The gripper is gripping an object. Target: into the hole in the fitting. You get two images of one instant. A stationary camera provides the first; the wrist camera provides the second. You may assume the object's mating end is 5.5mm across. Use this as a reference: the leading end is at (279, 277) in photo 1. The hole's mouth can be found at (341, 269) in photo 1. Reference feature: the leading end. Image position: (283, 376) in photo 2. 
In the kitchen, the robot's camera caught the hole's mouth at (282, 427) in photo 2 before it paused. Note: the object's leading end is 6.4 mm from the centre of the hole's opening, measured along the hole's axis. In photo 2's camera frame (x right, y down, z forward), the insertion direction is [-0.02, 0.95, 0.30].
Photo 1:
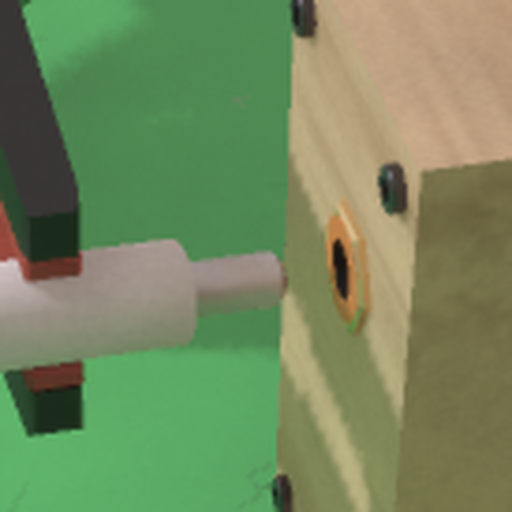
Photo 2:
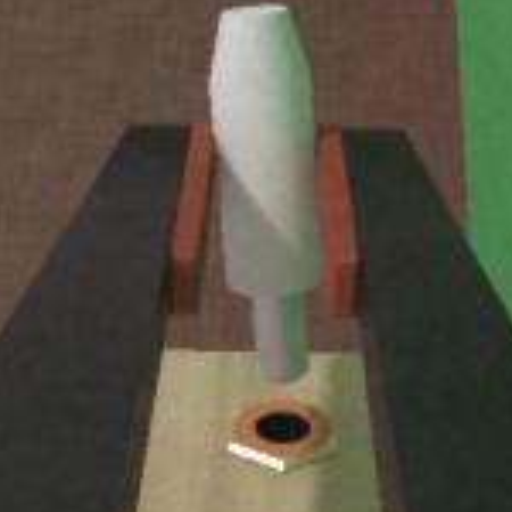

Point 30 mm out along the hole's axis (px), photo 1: (47, 310)
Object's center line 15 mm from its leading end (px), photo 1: (139, 297)
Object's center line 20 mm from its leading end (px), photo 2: (269, 196)
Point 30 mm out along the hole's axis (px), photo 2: (288, 171)
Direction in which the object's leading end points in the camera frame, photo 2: [0.07, 0.98, 0.17]
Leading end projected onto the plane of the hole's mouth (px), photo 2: (282, 427)
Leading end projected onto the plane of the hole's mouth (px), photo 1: (341, 269)
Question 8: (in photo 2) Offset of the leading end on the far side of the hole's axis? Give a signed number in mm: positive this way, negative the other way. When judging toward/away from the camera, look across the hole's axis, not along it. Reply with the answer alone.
0.0
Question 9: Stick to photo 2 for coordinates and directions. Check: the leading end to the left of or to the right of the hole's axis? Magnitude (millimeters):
0.0 mm
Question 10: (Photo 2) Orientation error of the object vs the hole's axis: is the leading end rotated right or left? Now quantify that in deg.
Right, 6°
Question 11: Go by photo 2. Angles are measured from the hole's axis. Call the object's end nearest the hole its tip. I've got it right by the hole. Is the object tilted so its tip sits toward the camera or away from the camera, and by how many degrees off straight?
Tip toward the camera, 7°
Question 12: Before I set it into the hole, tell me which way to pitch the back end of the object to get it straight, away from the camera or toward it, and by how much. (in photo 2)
Toward the camera by 7°
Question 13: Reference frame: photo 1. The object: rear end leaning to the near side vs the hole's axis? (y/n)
Yes
